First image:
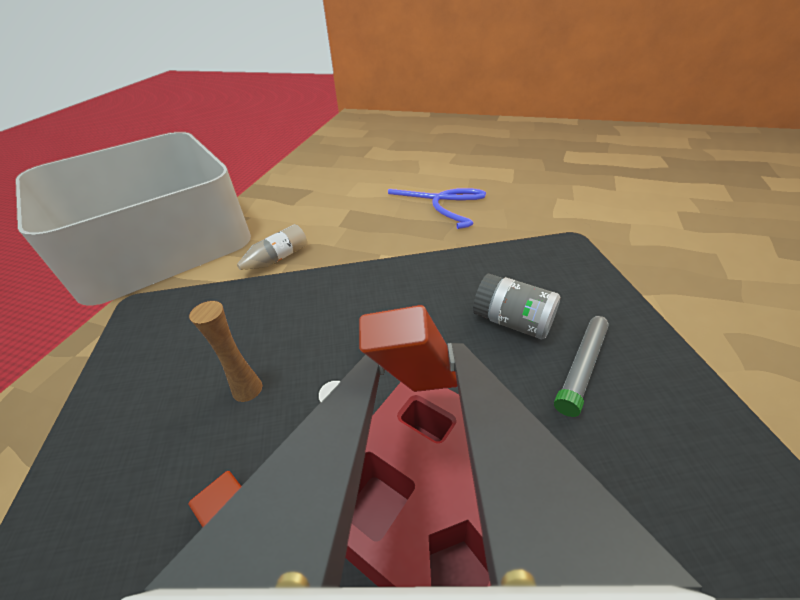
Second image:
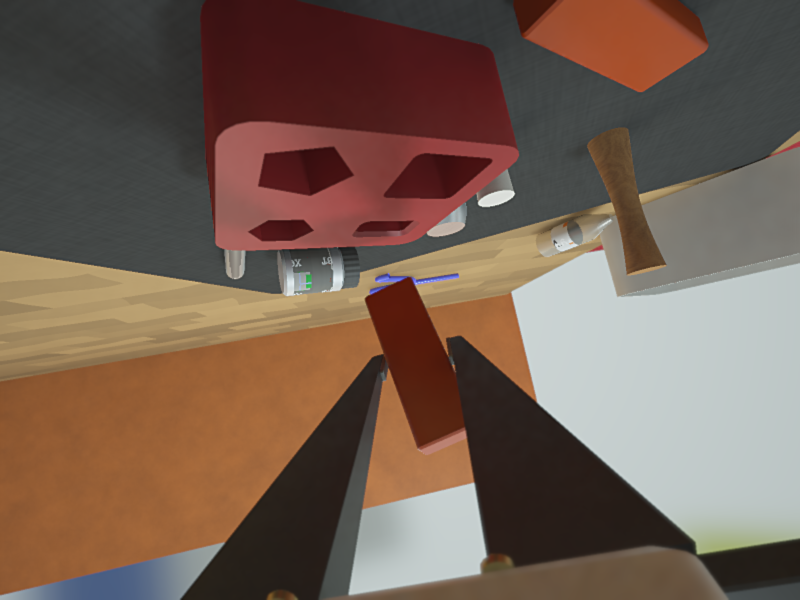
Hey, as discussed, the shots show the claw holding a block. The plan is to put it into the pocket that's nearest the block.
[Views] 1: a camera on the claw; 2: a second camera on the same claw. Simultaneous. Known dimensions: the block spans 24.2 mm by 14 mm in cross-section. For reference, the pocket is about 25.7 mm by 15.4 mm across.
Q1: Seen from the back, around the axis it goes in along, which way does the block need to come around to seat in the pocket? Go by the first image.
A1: Clockwise
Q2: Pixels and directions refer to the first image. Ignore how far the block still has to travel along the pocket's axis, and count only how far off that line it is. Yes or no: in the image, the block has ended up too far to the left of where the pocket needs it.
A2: No
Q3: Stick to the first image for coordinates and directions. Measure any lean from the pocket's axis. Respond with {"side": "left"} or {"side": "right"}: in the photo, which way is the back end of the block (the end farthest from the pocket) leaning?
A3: {"side": "left"}
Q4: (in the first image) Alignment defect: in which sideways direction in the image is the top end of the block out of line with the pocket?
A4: Left
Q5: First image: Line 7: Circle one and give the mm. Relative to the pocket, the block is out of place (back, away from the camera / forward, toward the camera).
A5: Back, away from the camera, 6.4 mm
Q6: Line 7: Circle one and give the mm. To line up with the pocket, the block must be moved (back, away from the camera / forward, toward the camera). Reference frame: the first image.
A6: Forward, toward the camera, 6.4 mm
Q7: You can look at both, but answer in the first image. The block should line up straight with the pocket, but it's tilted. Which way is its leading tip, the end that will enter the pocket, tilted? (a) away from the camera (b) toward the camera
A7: a
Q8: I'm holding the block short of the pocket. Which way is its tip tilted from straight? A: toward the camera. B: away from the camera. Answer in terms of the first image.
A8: B
